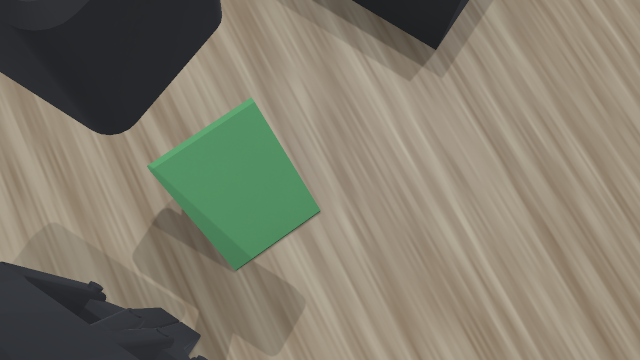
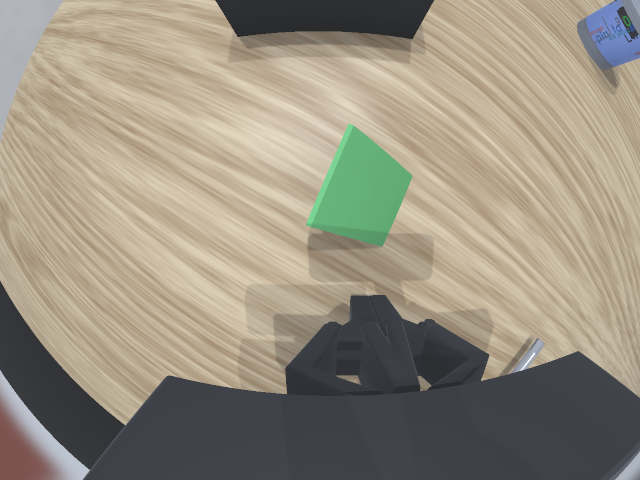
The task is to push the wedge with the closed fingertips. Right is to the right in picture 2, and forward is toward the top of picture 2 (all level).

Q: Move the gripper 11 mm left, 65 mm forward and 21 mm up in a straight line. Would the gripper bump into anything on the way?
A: Yes.
